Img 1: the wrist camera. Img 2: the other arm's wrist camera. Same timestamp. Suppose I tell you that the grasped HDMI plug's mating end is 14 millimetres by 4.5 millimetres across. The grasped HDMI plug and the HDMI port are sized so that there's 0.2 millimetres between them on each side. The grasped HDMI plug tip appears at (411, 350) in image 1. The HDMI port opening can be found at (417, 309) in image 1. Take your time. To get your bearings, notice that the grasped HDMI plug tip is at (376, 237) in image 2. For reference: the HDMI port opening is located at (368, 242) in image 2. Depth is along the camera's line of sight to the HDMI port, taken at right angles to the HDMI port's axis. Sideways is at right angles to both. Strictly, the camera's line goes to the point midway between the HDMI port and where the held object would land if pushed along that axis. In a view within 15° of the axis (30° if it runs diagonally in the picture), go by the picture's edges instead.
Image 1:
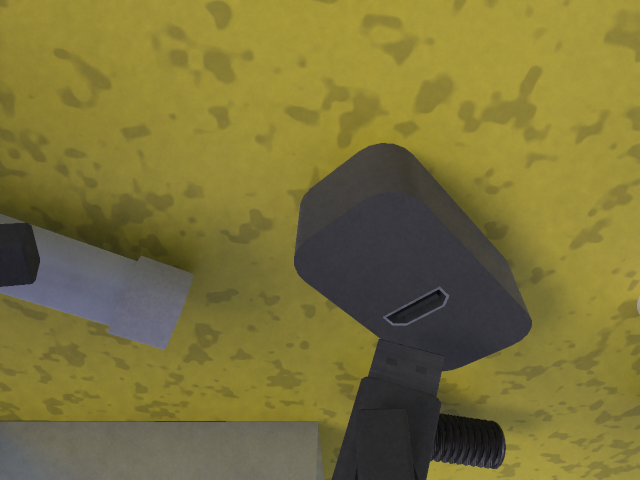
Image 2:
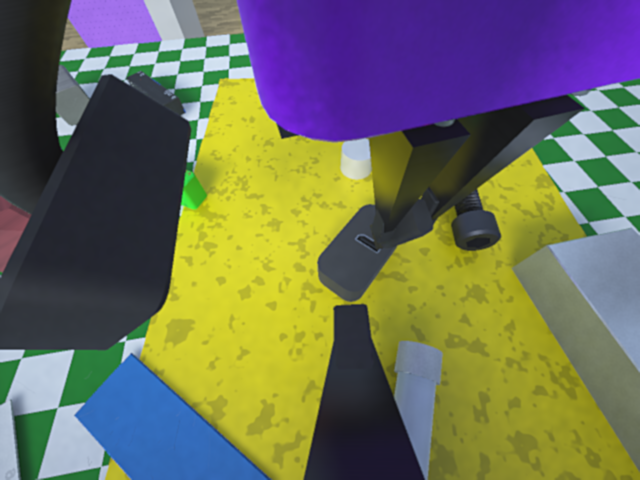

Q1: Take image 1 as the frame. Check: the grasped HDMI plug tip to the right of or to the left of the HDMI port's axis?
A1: Left
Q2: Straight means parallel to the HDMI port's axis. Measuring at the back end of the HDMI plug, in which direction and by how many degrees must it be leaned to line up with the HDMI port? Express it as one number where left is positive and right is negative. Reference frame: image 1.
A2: -21°
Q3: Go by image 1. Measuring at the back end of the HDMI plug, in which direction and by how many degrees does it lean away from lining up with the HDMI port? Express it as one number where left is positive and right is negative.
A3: +21°
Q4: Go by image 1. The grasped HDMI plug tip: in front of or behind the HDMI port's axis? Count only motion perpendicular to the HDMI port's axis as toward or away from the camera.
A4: Behind
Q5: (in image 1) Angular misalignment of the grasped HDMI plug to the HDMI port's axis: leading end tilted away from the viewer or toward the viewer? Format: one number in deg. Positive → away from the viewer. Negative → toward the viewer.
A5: -14
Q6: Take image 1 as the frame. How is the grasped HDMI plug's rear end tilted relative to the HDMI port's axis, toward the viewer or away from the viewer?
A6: Away
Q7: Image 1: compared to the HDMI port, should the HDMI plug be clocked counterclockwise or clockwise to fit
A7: counterclockwise
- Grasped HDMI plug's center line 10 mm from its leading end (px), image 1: (399, 396)
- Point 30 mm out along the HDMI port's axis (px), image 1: (440, 438)
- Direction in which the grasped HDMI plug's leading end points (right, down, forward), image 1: [0.32, -0.81, 0.49]
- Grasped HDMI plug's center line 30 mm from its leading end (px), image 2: (411, 220)
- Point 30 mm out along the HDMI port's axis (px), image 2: (377, 212)
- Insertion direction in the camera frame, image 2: [0.02, 0.50, 0.87]
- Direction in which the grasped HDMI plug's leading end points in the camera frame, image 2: [-0.33, 0.24, 0.91]
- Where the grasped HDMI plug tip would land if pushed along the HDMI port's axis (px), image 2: (373, 245)
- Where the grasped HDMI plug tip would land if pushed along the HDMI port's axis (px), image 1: (406, 314)
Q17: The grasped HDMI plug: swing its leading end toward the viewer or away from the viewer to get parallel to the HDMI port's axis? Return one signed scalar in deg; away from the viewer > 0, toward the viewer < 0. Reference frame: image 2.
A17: -7
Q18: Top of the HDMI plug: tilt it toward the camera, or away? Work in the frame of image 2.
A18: Away
